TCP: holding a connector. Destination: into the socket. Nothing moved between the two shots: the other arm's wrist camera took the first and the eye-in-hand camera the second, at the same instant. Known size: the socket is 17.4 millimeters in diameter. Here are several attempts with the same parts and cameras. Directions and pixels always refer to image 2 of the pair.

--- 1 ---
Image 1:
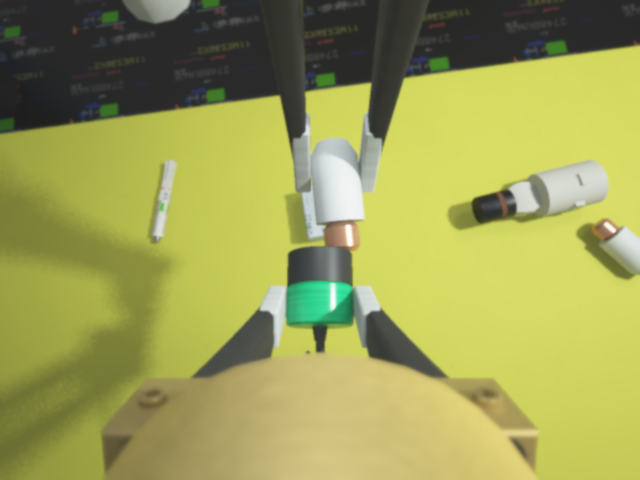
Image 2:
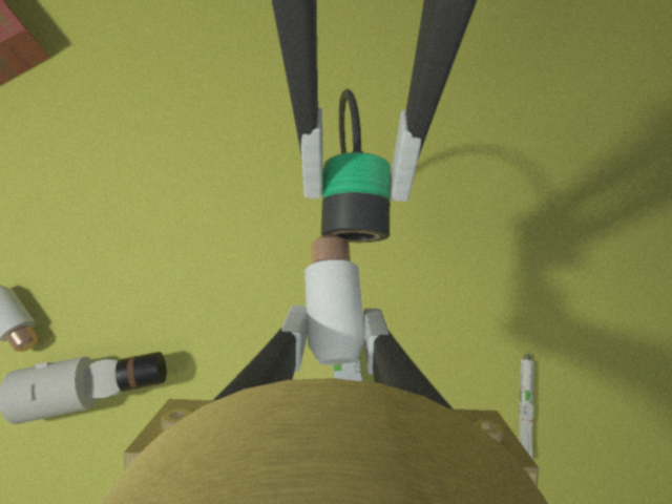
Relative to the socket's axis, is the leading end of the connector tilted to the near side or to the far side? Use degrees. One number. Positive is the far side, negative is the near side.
+13

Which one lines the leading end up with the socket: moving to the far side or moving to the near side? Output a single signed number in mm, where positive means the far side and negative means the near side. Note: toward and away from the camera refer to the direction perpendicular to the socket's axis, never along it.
-2.0

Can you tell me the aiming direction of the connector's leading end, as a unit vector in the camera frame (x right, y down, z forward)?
[-0.07, -0.92, 0.39]

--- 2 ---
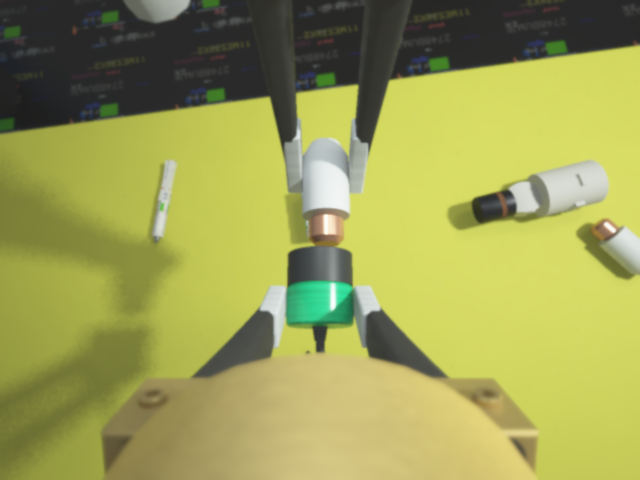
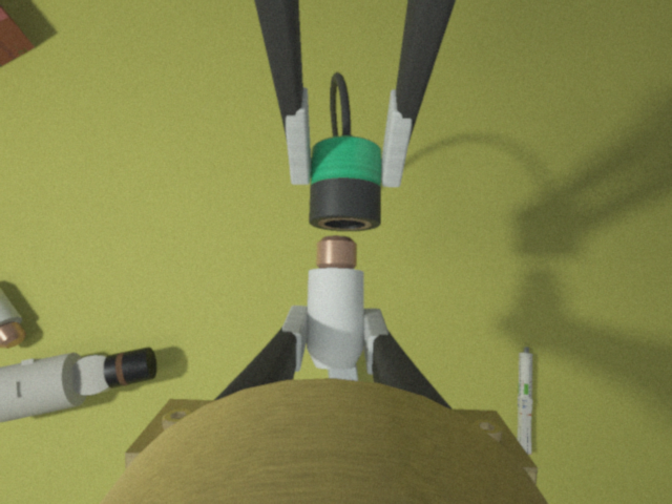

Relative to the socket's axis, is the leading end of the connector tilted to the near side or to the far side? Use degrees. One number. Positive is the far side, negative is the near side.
0

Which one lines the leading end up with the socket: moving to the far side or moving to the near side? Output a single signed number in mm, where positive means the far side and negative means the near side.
-2.0

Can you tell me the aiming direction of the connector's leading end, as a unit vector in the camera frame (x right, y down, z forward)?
[0.02, -0.99, 0.16]

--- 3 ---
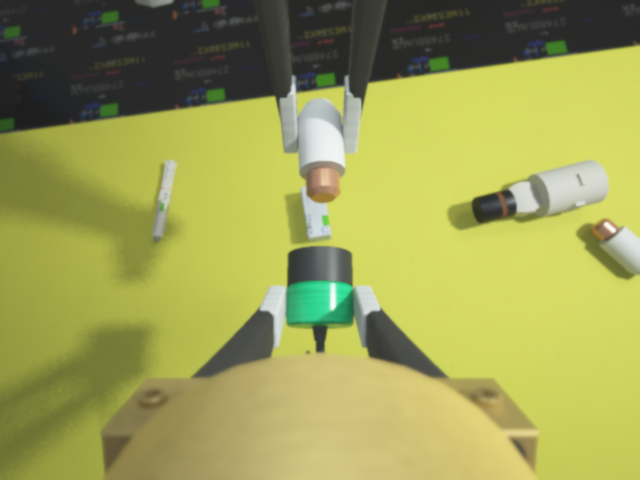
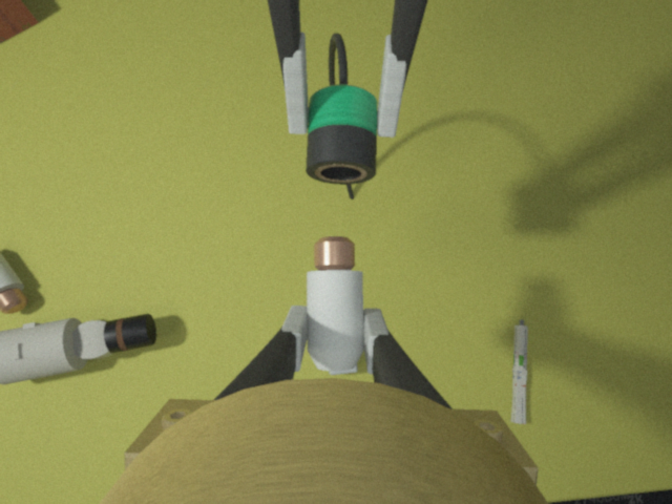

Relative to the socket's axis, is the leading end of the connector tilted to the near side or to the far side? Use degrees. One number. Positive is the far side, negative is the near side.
-3

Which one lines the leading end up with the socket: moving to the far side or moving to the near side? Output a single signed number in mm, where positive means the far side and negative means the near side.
0.0

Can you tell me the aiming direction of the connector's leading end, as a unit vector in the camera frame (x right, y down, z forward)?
[-0.01, -0.99, 0.11]

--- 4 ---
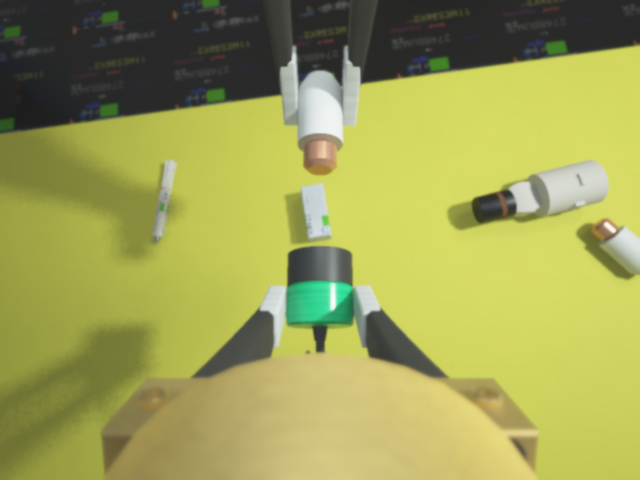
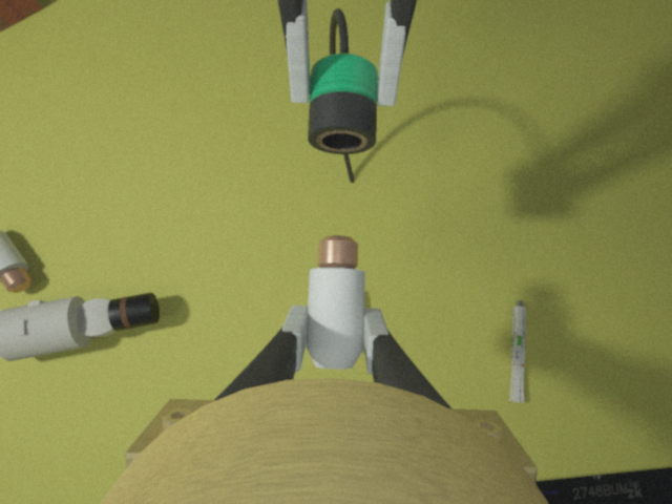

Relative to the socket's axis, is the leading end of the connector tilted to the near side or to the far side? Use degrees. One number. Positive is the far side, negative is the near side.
0

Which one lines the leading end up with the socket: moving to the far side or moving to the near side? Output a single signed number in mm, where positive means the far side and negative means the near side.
+0.1

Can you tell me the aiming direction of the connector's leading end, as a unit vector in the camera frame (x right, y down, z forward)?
[0.03, -0.99, 0.17]
